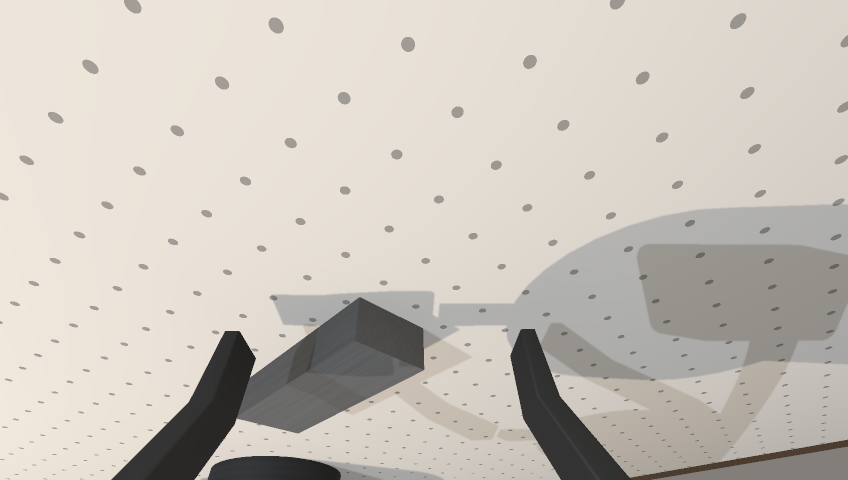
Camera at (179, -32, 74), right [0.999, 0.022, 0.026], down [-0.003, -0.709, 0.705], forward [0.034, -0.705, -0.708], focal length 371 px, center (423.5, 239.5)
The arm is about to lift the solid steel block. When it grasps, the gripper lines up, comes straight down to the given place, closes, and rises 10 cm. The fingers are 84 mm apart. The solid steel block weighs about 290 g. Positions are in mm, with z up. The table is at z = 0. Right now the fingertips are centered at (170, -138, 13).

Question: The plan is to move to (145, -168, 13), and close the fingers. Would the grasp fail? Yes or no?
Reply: No
